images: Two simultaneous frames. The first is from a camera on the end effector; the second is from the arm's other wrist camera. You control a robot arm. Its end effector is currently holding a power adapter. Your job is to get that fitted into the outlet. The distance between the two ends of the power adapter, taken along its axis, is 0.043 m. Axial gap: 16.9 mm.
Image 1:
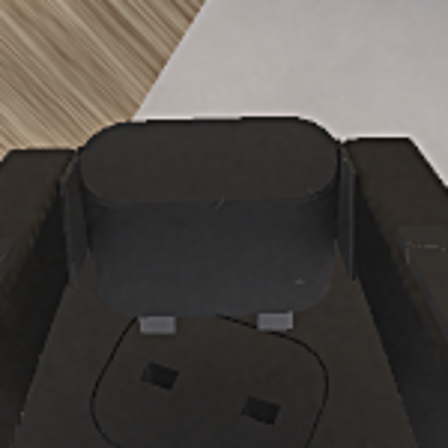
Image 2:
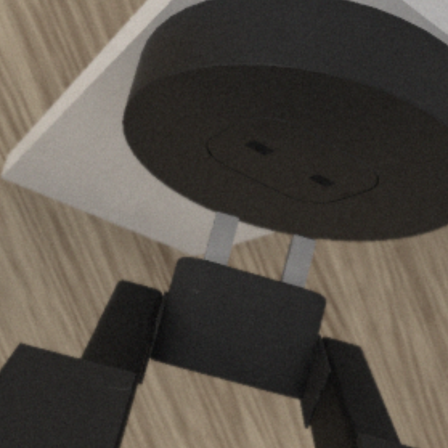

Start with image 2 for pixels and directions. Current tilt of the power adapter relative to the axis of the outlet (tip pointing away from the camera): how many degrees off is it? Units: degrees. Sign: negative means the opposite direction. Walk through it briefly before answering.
Tip at (266, 226)
30 mm back along its center line: (238, 331)
If it were straight, that would be at (242, 330)
The difference has a component of 2.4 px further from the camera
At about 0.73 px/mm, that's 2.4 / 0.73 = 3.3 mm
Its rear end leans asin(3.3 / 30) = 6° that way, so its tip points nearer to the camera
Final answer: -6

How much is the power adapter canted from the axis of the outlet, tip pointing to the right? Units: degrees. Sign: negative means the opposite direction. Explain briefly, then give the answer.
Tip at (266, 226)
30 mm back along its center line: (238, 331)
If it were straight, that would be at (242, 330)
The difference has a component of 4.2 px to the left
At about 3.75 px/mm, that's 4.2 / 3.75 = 1.1 mm
Its rear end leans asin(1.1 / 30) = 2° that way, so its tip points to the right
Final answer: 2

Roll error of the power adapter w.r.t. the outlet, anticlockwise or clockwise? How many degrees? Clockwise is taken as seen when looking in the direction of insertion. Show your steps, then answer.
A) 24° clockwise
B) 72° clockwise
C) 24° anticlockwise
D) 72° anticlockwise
Across its tip, its midline runs from (216, 211) to (314, 240)
Matched to the outlet, that would run from (223, 207) to (305, 243)
So it's rolled about 24° anticlockwise
Final answer: C

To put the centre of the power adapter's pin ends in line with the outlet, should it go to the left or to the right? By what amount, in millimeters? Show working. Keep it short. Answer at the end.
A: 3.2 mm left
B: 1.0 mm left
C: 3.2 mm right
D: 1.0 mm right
Tip at (266, 226), outlet at (291, 164)
Gap along the axis ≈ 16.9 mm
Pushed straight in, it lands at (278, 170)
Its miss has a component of 11.5 px to the left
Scale that way ≈ 3.61 px/mm
Offset = 11.5 / 3.61 = 3.2 mm
Final answer: C

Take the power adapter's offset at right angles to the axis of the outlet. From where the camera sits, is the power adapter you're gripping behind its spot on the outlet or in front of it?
Behind

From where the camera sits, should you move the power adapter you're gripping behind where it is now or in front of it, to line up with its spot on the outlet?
In front
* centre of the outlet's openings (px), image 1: (209, 393)
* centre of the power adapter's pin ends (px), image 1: (216, 324)
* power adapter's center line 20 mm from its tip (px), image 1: (213, 255)
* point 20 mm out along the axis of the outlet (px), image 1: (203, 343)
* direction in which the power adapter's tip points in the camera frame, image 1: [0.01, 0.73, 0.68]
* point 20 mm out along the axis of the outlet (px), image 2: (276, 232)
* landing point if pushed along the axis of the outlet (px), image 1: (220, 367)

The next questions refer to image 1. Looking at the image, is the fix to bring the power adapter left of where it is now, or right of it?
The fix is to bring it left.

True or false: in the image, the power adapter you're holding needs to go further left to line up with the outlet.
True

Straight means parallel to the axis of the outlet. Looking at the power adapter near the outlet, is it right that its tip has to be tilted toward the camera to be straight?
No

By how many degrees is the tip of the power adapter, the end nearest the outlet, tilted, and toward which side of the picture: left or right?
2° to the left

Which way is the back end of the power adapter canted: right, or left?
It's canted right.
